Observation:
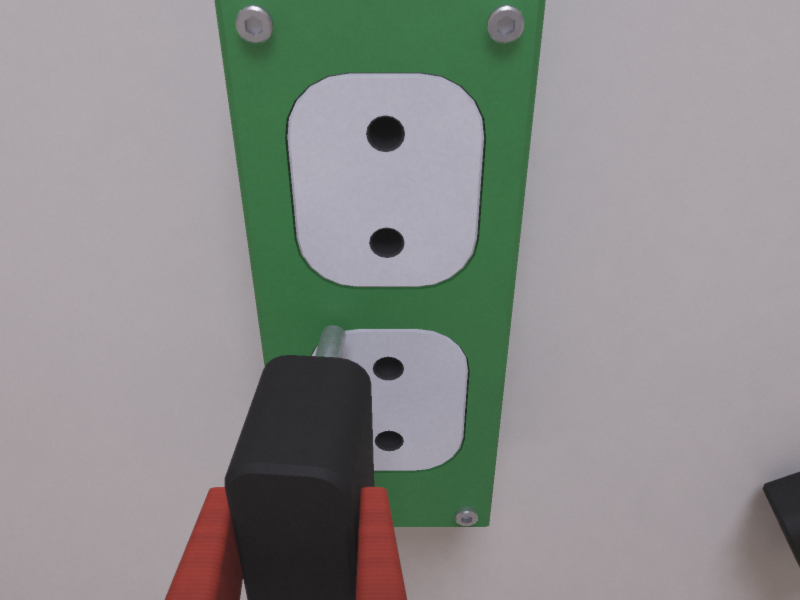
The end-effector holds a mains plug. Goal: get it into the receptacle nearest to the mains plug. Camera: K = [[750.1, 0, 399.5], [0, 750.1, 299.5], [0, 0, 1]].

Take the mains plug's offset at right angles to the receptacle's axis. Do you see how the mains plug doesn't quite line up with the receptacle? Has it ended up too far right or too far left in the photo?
It's ended up too far left.
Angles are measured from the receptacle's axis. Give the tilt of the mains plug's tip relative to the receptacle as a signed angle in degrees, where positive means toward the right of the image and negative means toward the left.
+5°
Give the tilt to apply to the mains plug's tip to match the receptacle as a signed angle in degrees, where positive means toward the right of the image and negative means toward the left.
-5°
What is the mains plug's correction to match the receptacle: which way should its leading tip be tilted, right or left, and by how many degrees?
Left, 5 degrees
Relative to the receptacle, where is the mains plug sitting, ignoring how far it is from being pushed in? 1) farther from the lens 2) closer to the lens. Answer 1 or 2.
2
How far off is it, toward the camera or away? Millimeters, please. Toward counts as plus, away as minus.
+8.6 mm
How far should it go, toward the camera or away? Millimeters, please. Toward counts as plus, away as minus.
-8.6 mm
